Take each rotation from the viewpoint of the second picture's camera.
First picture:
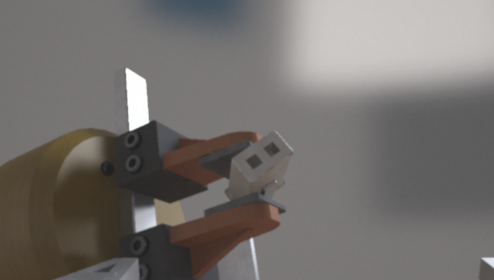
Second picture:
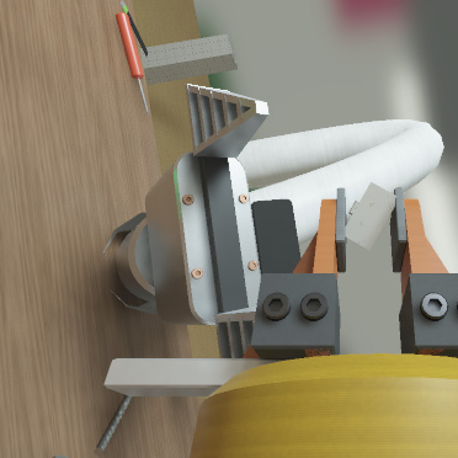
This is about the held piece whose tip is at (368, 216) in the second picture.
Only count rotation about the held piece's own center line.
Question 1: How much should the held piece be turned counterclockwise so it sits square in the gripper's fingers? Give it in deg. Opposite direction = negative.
29
